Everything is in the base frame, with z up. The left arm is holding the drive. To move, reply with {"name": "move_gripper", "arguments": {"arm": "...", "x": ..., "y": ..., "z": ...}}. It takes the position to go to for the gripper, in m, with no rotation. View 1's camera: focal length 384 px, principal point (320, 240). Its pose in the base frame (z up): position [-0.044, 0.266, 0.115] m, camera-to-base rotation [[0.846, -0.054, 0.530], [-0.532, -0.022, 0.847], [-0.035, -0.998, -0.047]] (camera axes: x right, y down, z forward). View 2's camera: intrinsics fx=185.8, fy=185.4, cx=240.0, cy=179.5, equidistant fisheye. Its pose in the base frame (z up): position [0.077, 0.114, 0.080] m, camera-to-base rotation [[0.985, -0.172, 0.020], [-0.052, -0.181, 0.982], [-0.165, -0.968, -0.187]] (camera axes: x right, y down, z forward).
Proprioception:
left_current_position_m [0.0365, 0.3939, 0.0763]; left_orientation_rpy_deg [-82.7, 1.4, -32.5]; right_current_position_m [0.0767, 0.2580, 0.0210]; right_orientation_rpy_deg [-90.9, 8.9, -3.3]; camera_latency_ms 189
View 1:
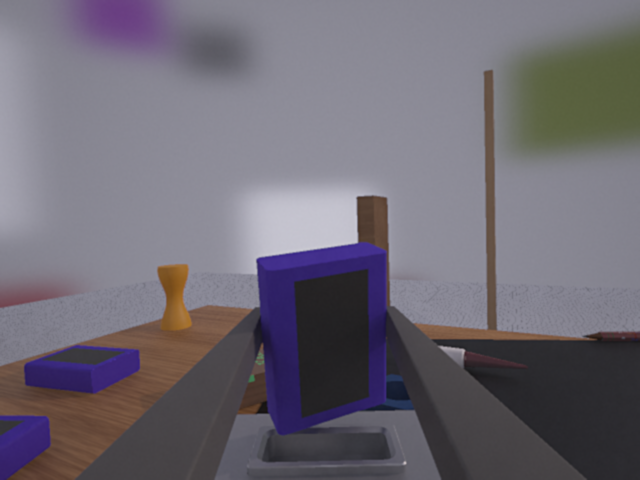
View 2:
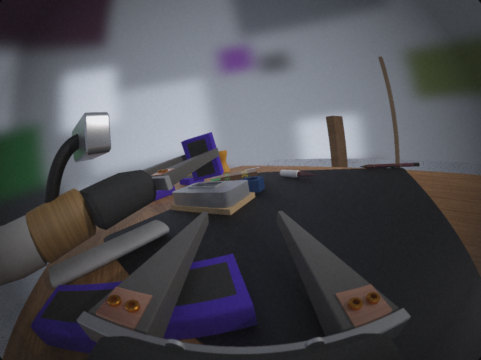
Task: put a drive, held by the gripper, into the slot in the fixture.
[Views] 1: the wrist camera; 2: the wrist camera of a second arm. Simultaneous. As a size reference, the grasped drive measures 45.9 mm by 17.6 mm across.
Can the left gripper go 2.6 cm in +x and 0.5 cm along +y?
{"name": "move_gripper", "arguments": {"arm": "left", "x": 0.0625, "y": 0.3989, "z": 0.0763}}

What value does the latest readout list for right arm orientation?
[-90.9, 8.9, -3.3]

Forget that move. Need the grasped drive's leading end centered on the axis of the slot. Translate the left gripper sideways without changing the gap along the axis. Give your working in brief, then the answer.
Now at [0.0365, 0.3939, 0.0763]
Move by [-0.0057, -0.0071, 0.0000]
x: 0.0365 - 0.0057 = 0.0308
y: 0.3939 - 0.0071 = 0.3868
z: 0.0763 + 0.0000 = 0.0763
Answer: {"name": "move_gripper", "arguments": {"arm": "left", "x": 0.0308, "y": 0.3868, "z": 0.0763}}
